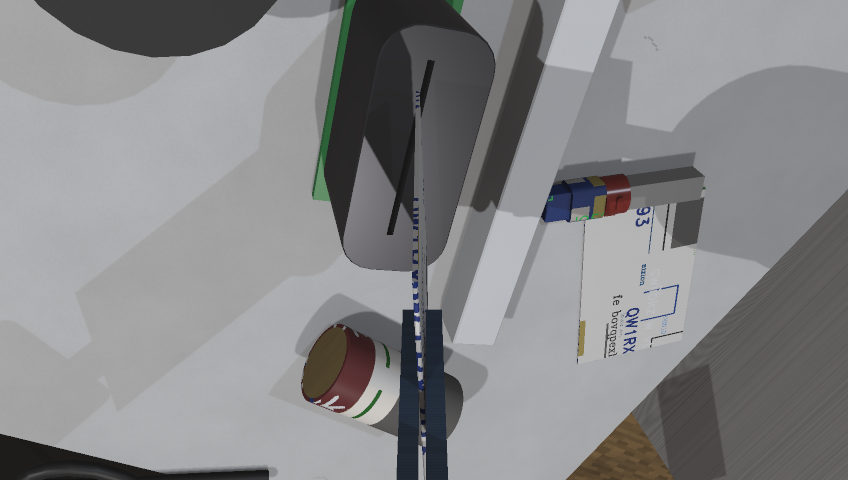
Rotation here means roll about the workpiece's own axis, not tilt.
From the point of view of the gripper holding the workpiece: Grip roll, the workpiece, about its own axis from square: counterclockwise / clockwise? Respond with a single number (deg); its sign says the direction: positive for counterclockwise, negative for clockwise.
2
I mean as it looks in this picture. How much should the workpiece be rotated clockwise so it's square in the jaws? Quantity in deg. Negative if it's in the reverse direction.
2
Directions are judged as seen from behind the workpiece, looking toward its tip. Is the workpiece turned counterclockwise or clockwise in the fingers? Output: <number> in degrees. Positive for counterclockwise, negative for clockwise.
2
